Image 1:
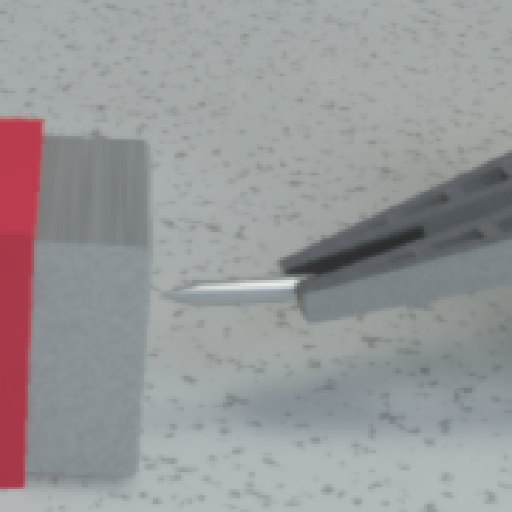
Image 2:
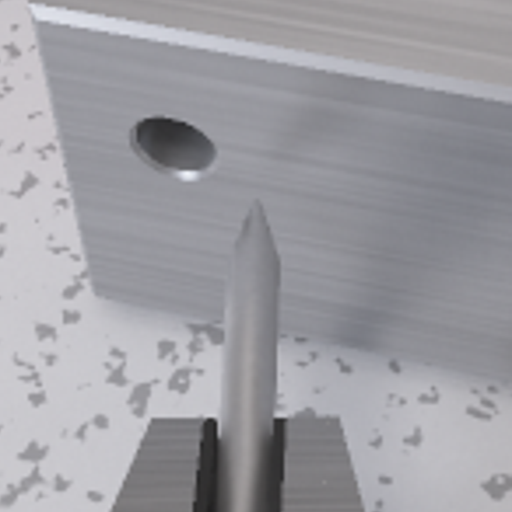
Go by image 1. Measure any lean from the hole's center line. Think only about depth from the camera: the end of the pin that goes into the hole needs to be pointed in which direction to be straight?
Away from the camera
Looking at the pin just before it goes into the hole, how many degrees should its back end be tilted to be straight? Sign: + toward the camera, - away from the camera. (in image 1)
+13°
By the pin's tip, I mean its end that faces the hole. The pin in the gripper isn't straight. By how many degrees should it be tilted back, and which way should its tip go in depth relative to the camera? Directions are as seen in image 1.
13°, tip away from the camera
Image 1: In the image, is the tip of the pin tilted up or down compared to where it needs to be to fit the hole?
down
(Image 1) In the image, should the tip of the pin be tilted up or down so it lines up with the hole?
up
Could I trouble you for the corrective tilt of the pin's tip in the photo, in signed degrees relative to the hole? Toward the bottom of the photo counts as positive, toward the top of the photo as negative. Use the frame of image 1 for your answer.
-6°
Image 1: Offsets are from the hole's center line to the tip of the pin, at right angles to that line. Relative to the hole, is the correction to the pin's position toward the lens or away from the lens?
Toward the lens
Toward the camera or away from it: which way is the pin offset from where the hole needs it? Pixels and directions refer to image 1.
Away
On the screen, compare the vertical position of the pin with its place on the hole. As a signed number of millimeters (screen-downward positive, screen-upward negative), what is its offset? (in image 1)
-1.3 mm
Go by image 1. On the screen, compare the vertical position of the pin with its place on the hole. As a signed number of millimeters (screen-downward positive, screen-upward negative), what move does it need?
+1.3 mm
